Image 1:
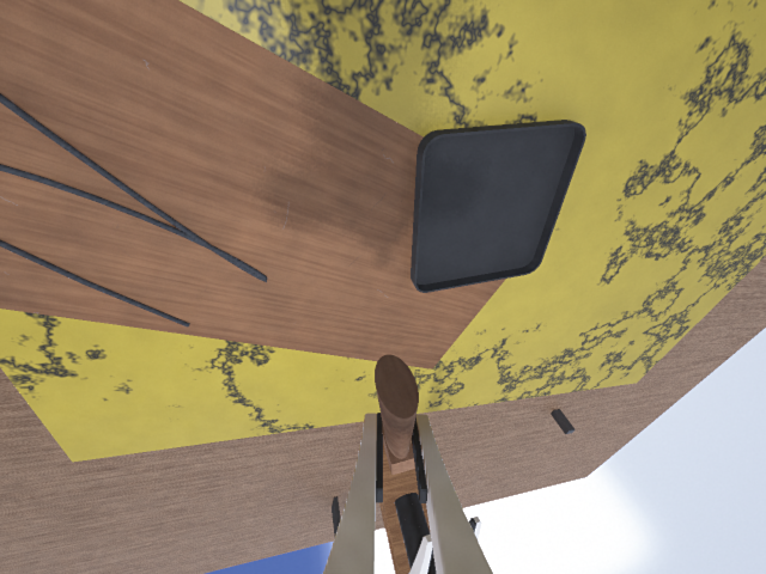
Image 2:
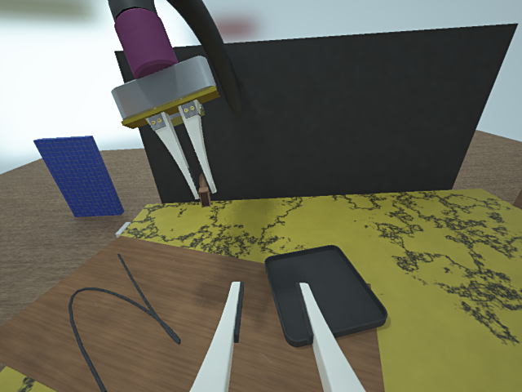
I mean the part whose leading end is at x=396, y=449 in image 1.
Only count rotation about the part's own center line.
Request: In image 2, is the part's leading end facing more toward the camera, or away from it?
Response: Toward

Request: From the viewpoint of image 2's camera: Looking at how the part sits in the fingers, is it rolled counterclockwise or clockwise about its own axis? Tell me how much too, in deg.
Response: Clockwise, 15°
